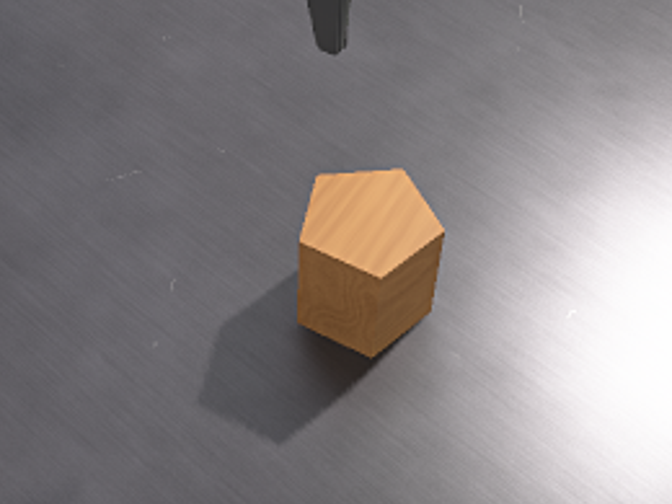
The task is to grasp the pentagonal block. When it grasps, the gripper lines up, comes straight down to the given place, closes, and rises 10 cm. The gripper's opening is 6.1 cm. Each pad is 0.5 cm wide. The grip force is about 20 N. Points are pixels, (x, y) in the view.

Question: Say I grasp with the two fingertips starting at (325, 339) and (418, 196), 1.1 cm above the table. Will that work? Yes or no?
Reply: Yes
